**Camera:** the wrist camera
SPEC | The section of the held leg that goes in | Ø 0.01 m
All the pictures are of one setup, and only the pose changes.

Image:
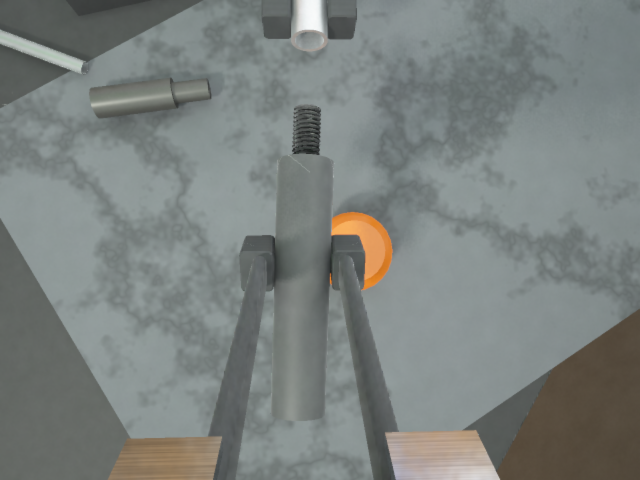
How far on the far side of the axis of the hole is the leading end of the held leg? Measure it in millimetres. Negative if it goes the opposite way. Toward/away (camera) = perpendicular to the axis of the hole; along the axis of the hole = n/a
-3.2

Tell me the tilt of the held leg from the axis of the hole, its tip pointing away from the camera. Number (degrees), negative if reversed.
-2

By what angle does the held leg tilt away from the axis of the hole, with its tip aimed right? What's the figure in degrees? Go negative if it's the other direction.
2

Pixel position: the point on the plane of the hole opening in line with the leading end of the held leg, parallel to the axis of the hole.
[306, 35]

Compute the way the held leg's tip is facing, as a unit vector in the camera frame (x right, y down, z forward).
[0.03, -0.99, 0.13]

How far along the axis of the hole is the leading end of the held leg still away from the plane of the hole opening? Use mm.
28.7 mm

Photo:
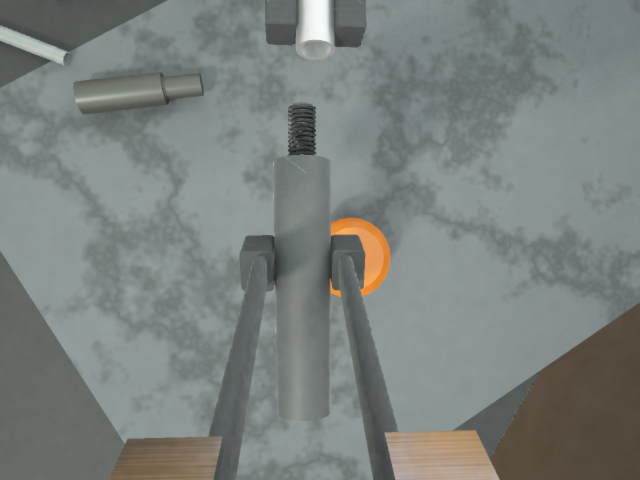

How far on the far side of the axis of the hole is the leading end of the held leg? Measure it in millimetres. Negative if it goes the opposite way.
0.7

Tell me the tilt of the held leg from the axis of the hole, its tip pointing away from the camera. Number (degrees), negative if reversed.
-1

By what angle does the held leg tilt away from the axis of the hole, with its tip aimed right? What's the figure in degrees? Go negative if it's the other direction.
0

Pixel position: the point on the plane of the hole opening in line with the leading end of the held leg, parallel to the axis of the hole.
[301, 51]

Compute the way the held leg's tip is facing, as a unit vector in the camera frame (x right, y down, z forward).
[-0.01, -1.00, 0.08]

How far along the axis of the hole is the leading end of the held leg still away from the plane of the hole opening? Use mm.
20.6 mm

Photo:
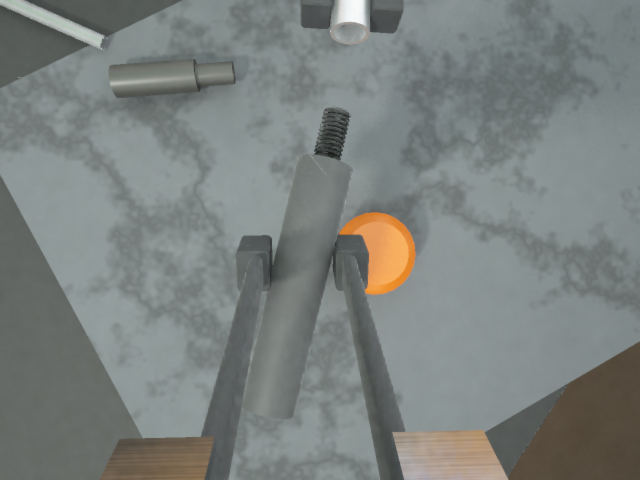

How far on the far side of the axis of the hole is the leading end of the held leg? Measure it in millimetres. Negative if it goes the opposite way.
6.4

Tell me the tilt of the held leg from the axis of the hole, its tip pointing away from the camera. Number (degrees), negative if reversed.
0

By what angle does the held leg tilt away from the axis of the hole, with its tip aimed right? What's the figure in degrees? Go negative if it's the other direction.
10

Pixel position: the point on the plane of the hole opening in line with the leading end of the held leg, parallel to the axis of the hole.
[340, 43]

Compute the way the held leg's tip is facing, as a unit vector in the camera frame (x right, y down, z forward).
[0.22, -0.97, 0.12]

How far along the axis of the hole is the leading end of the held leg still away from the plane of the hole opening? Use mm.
26.0 mm

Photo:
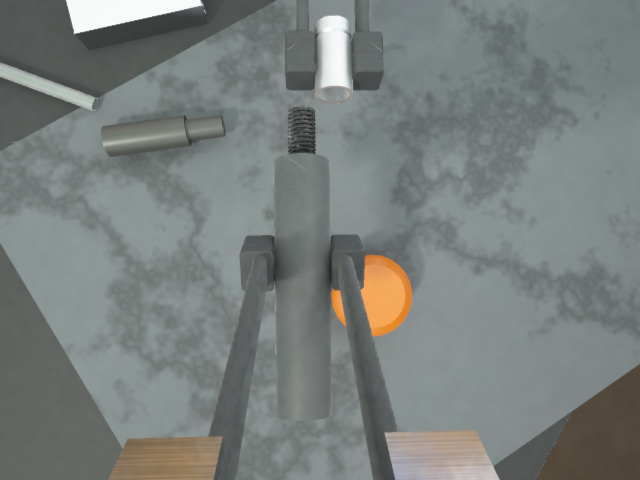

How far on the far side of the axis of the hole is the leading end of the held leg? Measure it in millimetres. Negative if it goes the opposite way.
0.7

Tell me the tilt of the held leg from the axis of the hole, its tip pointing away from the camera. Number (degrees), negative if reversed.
0

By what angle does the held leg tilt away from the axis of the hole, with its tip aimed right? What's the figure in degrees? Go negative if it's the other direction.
0

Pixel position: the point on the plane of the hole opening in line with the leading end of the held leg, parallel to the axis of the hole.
[301, 96]

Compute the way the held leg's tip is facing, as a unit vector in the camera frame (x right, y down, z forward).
[-0.01, -0.99, 0.16]

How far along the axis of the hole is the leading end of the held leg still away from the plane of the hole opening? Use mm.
5.5 mm

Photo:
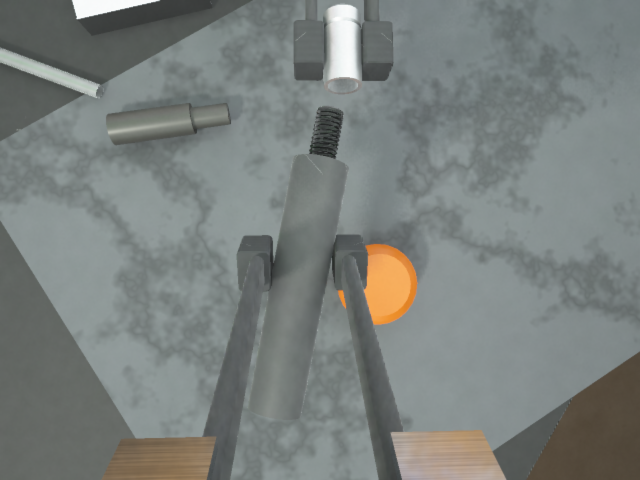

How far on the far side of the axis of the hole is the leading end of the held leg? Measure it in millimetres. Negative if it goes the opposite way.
0.0

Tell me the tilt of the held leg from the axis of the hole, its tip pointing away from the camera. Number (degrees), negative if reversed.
1

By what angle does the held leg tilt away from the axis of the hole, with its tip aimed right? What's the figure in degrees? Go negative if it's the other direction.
11

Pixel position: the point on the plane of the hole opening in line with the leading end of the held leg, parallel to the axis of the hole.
[330, 86]

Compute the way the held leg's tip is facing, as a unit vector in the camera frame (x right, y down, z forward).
[0.18, -0.98, 0.12]

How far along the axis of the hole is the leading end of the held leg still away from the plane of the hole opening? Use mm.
9.3 mm

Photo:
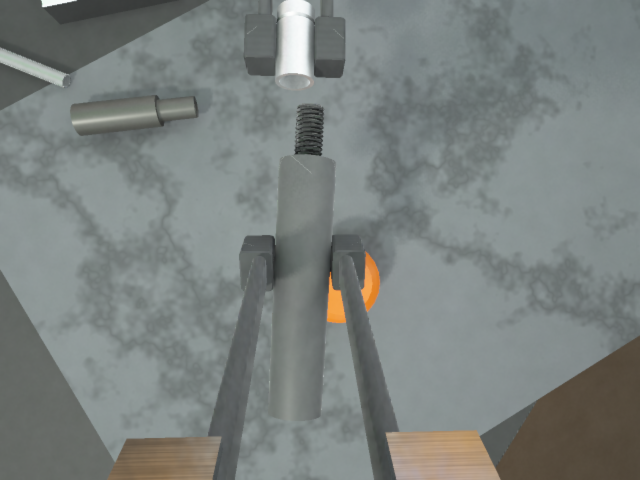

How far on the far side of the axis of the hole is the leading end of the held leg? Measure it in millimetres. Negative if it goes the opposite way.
0.3

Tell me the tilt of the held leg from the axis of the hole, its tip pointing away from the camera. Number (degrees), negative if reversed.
-1

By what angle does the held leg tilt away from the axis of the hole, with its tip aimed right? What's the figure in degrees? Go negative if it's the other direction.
2

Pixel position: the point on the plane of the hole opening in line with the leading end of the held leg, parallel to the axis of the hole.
[311, 83]

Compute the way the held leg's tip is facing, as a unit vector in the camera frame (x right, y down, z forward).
[0.05, -0.99, 0.09]

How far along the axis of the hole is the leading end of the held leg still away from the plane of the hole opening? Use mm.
9.1 mm

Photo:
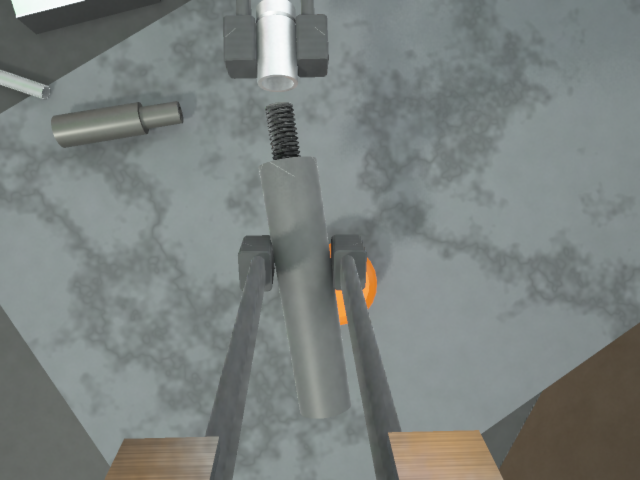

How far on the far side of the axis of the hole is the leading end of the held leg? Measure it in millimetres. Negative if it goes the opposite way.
0.1

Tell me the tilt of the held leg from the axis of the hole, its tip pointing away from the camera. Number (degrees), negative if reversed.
-5

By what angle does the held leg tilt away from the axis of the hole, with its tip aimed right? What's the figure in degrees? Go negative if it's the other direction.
-7

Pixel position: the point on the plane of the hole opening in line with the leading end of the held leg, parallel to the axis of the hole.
[278, 83]

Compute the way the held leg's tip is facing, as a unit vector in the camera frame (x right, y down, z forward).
[-0.15, -0.99, -0.01]

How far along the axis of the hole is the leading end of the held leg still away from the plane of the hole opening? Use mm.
7.9 mm

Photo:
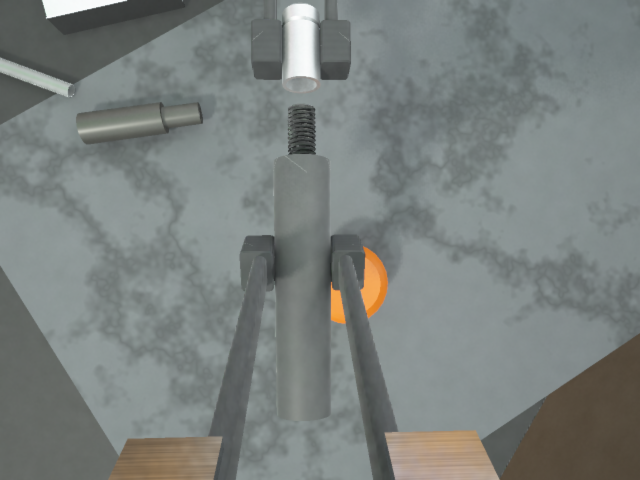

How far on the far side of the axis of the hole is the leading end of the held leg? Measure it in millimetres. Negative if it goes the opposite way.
0.0

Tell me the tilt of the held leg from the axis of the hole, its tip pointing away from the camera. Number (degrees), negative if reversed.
0

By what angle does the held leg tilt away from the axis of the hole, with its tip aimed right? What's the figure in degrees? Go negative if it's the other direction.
0

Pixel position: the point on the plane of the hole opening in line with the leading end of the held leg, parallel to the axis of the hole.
[301, 85]

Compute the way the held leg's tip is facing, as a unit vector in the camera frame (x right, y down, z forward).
[-0.01, -0.99, 0.12]

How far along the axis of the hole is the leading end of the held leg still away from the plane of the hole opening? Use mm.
8.8 mm
